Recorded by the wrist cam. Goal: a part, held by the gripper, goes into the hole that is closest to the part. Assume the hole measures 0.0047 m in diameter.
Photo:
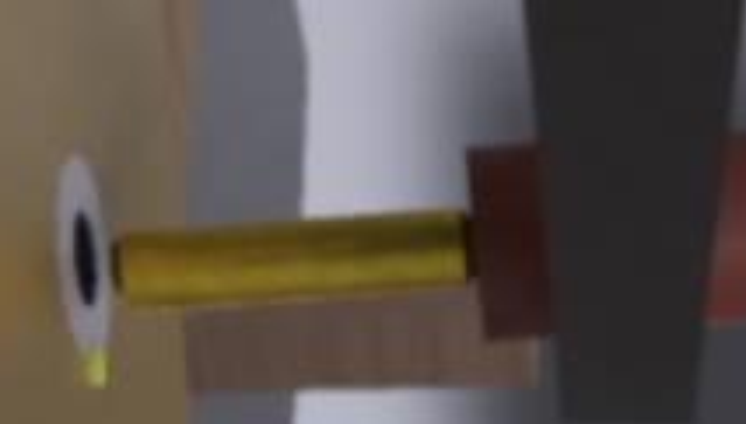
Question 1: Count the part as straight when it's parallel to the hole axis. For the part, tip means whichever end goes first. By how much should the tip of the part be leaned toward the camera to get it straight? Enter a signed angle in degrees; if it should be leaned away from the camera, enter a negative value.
-3.0°
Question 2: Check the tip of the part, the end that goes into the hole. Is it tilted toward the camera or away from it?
Toward the camera
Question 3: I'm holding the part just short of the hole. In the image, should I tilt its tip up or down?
Up
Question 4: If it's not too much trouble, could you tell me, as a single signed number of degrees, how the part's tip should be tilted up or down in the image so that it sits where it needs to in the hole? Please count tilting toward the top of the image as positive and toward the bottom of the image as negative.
+3.3°
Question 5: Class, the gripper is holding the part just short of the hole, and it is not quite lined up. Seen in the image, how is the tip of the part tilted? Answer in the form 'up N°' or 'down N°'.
down 3.3°
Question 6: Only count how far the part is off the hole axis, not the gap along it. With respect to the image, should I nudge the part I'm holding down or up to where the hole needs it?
up
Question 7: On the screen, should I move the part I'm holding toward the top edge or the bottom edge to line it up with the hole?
top
